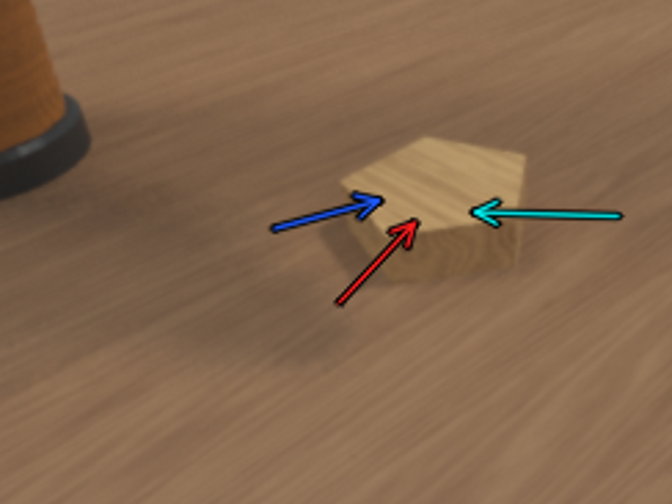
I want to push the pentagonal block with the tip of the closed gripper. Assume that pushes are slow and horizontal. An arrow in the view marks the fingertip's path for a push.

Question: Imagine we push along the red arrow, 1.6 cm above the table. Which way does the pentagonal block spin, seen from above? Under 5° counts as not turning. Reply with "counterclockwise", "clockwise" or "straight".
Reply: straight
